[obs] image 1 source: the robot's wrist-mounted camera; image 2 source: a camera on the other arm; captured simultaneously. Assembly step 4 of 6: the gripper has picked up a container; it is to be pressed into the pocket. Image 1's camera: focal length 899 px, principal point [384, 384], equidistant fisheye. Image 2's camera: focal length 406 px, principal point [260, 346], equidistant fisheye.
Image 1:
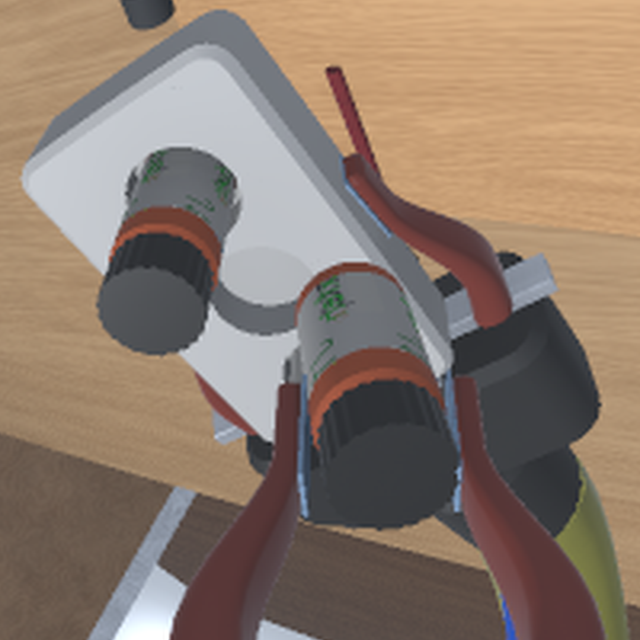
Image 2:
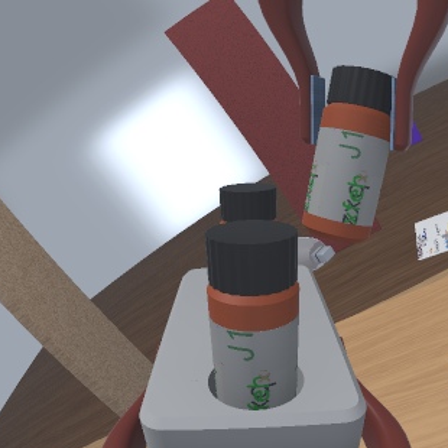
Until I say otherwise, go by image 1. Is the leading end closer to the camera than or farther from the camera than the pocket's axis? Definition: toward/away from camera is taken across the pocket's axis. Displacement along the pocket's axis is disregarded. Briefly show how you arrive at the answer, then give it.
Image 1: leading end at [350, 307], pocket at [263, 292]
Image 2: leading end at [334, 235], pocket at [253, 324]
Let g be the gap along the axis, d the offset away from image 1's camera, and s the offset to the right in image 1
s ≈ 19.5 mm
In image 1 it looks 0.8 mm out along the axis: 0.6 g + 0.79 d - 0.06 s = 0.8
In image 2 it looks 28.8 mm out along the axis: 0.88 g - 0.39 d - 0.28 s = 28.8
Solving: g = 30.0 mm, d = -20.3 mm
Final answer: Closer
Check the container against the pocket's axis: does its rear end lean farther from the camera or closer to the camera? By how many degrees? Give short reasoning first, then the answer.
Leading end at [350, 307]
50 mm back along its center line: [389, 460]
If it were straight, that would be at [351, 495]
The difference has a component of 32.5 px closer to the camera
At about 4.12 px/mm, that's 32.5 / 4.12 = 7.9 mm
Its rear end leans asin(7.9 / 50) = 9° that way, so its leading end points farther from the camera
Final answer: Closer, 9°
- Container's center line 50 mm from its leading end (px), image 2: [364, 88]
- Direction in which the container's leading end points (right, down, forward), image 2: [-0.16, 0.87, 0.46]
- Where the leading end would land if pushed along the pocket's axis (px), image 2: [329, 315]
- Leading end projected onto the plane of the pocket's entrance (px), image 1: [350, 227]
